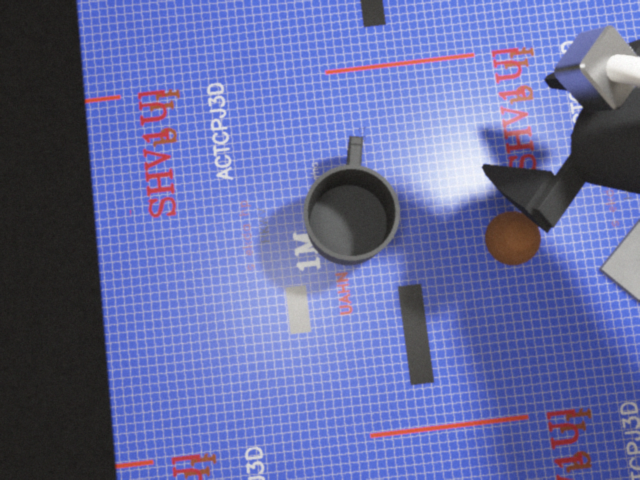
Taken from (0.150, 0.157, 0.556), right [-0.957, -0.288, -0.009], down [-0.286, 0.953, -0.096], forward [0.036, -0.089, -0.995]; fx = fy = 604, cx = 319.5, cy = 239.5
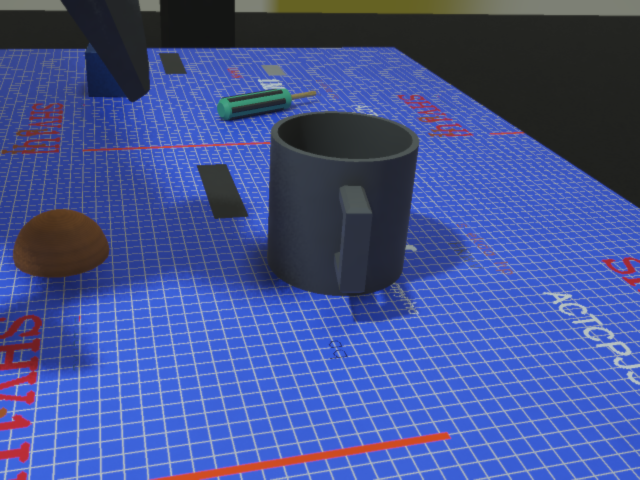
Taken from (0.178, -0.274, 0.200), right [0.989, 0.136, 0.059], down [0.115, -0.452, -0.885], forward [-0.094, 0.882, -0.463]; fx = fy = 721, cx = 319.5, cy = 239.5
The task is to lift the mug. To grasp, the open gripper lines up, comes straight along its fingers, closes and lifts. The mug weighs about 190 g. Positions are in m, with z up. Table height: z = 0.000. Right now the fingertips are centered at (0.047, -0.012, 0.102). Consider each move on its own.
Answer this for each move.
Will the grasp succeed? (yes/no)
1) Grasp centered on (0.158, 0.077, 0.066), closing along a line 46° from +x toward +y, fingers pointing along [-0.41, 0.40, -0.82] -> yes
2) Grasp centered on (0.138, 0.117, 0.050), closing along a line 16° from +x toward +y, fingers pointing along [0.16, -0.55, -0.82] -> no
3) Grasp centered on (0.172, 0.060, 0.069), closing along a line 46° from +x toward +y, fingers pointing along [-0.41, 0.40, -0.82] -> no
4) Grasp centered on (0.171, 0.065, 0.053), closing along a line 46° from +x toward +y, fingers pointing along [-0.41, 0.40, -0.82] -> yes
